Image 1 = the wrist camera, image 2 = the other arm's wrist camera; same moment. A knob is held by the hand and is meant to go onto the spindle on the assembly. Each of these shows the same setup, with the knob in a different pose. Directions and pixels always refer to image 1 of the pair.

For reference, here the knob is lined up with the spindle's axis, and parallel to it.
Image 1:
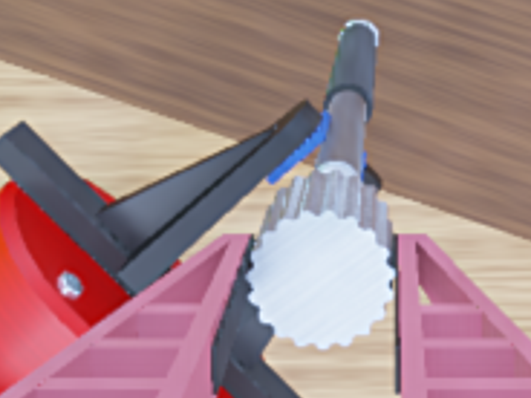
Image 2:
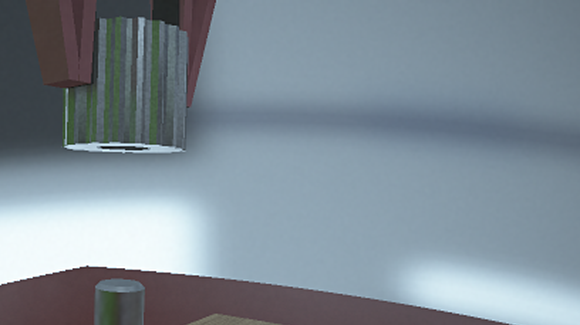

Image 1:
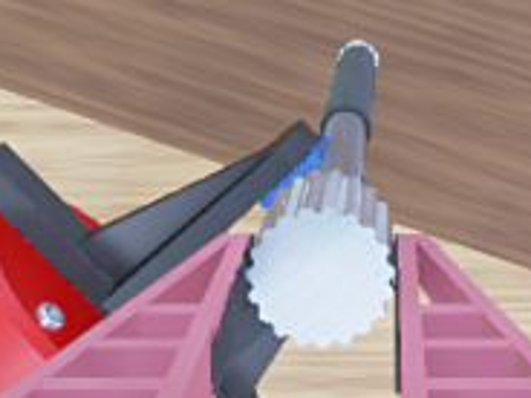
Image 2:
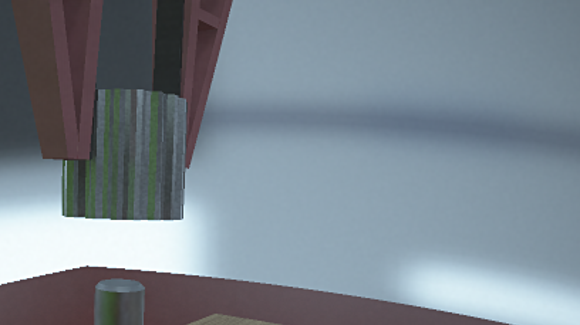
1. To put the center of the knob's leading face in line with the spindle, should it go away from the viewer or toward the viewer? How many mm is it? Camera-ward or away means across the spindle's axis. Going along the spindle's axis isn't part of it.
toward, 0.1 mm
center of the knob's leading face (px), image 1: (328, 232)
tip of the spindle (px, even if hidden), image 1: (331, 210)
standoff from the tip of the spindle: 11.3 mm

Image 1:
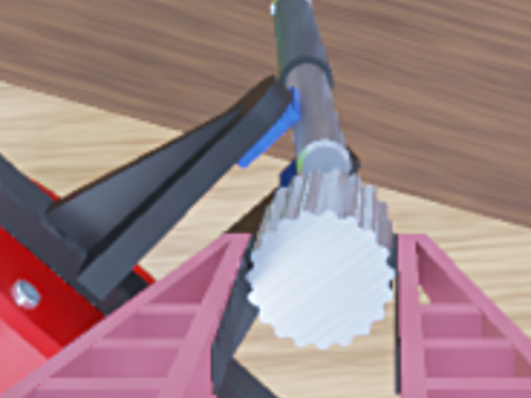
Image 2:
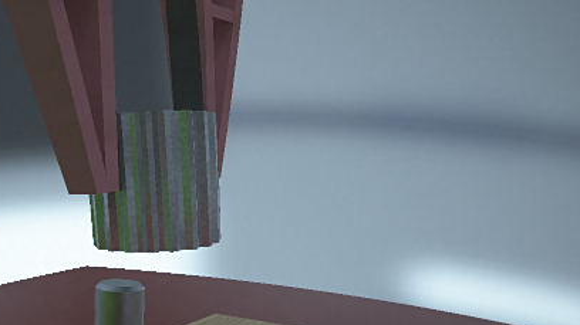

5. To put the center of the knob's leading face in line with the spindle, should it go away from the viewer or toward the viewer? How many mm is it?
toward, 7.5 mm
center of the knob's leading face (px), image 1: (328, 231)
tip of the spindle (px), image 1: (324, 167)
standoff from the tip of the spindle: 7.9 mm

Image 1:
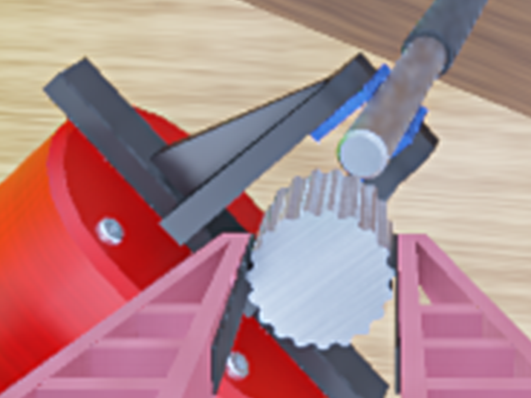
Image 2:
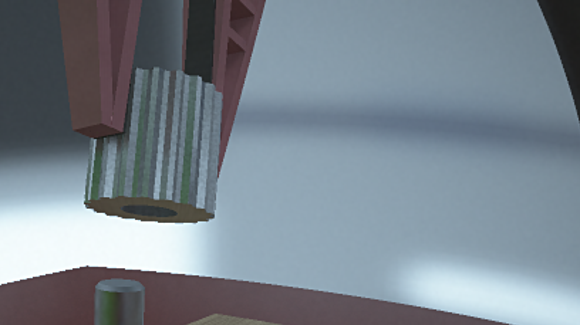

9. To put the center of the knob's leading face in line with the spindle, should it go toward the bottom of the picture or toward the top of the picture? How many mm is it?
up, 7.4 mm
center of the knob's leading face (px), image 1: (328, 231)
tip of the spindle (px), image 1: (360, 156)
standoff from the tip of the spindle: 12.6 mm

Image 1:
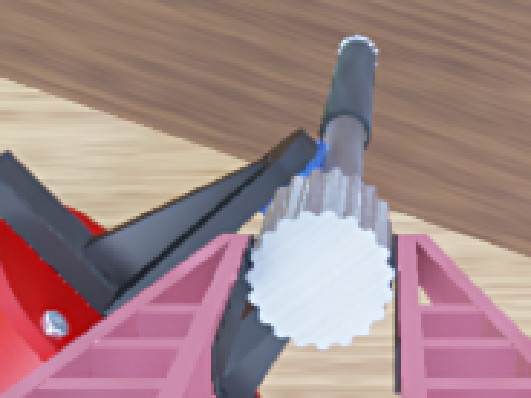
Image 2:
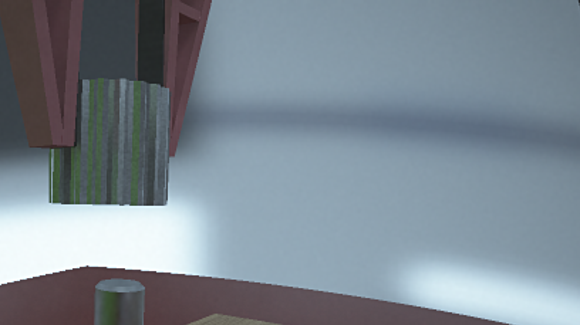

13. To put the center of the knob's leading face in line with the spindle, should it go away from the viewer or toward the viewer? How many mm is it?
away, 3.5 mm
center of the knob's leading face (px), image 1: (328, 231)
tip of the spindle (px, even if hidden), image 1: (331, 223)
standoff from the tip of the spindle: 13.4 mm
